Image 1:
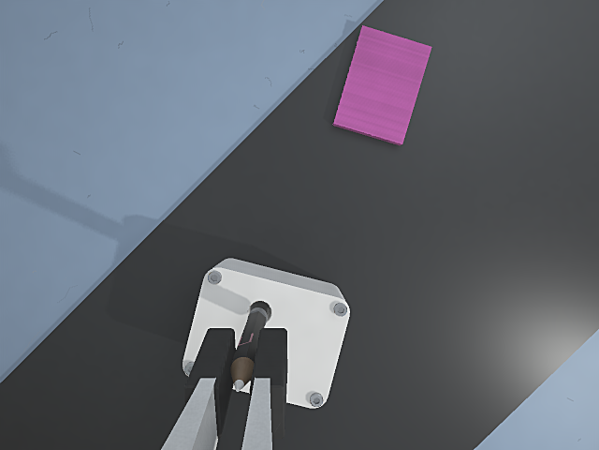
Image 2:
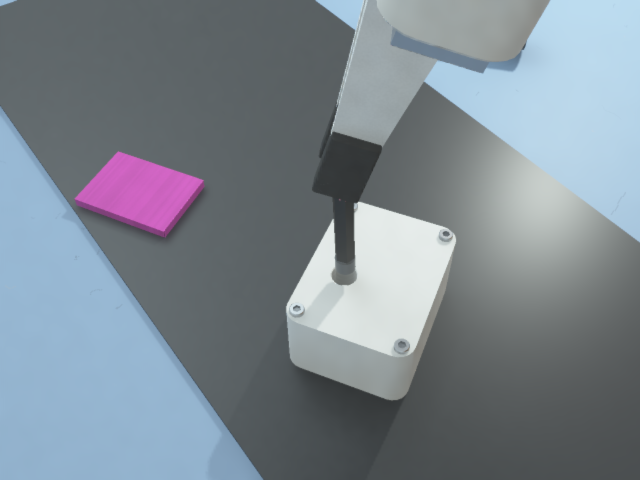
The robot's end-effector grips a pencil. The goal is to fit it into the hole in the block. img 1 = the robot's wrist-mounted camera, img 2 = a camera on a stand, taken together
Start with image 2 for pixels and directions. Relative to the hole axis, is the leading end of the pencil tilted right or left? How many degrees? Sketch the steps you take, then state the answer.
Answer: Leading end at (345, 268)
30 mm back along its center line: (344, 222)
If it were straight, that would be at (346, 224)
The difference has a component of 2.9 px left
At about 2.4 px/mm, that's 2.9 / 2.4 = 1.2 mm
Its tail end leans asin(1.2 / 30) = 2° that way, so its leading end points right
Final answer: Right, 2°
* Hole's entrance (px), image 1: (259, 312)
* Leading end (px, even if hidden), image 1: (258, 316)
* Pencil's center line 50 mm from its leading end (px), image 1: (249, 347)
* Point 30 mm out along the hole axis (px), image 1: (253, 330)
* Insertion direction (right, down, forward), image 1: [-0.01, -0.04, 1.00]
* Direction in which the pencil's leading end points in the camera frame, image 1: [-0.04, 0.00, 1.00]
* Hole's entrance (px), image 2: (344, 274)
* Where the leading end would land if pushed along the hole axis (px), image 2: (345, 275)
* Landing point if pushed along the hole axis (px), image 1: (259, 313)
